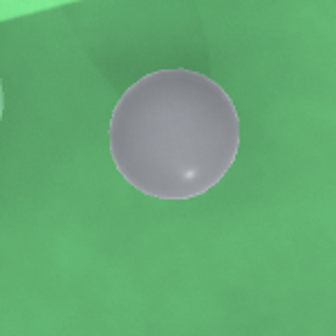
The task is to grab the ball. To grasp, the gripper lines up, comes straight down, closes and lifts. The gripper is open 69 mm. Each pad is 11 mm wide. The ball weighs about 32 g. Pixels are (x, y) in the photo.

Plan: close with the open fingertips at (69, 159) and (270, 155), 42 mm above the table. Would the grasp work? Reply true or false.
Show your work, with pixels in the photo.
Way in: clear.
The fingers overlap it by 5 mm from their tips.
They meet a corner or a slope.
That's too steep for friction to hold.
Answer: false
